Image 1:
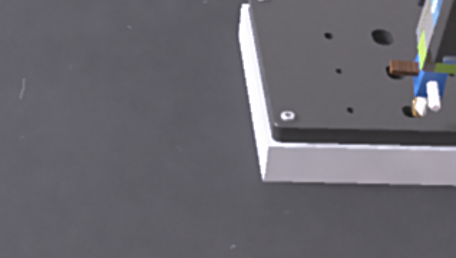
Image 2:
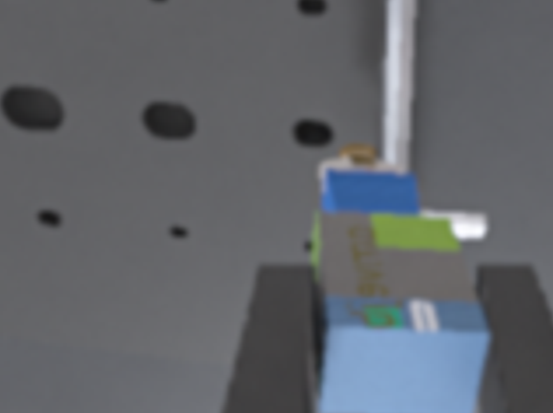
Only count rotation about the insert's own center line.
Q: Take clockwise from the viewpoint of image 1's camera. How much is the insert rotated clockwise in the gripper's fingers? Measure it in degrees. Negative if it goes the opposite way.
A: 6
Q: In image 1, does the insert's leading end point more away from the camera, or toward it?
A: away
